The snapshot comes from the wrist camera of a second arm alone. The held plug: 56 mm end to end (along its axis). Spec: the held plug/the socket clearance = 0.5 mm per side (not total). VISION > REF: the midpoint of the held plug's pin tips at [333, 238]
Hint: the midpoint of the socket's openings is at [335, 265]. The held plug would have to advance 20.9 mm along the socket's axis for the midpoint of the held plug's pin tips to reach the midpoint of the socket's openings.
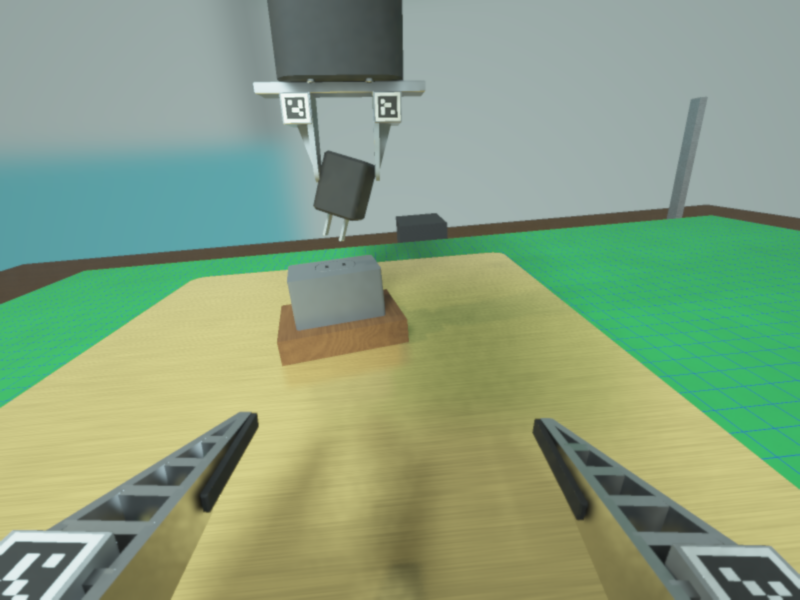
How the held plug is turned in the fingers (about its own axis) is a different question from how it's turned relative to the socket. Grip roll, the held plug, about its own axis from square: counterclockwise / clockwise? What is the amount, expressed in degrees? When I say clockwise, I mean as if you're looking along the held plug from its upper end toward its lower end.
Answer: clockwise, 18 degrees
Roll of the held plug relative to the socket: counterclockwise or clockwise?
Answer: clockwise
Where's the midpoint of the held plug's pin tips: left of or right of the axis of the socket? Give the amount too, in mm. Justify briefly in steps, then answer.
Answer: Lower end at [333, 238], socket at [335, 265]
Gap along the axis ≈ 20.9 mm
Pushed straight in, it lands at [337, 266]
Its miss has a component of 2.0 px right
Scale that way ≈ 1.37 px/mm
Offset = 2.0 / 1.37 = 1.5 mm
Answer: right, 1.5 mm
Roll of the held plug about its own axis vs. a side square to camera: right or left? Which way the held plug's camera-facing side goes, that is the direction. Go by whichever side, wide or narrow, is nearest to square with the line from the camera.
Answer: left
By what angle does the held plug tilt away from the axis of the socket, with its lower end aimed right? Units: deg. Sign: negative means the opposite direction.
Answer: -21
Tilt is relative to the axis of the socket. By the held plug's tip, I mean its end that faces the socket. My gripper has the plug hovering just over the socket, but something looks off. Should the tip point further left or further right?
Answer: Further right.
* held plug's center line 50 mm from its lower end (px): [350, 166]
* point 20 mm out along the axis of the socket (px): [331, 238]
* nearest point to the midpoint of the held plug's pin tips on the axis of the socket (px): [331, 237]
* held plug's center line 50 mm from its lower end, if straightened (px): [322, 163]
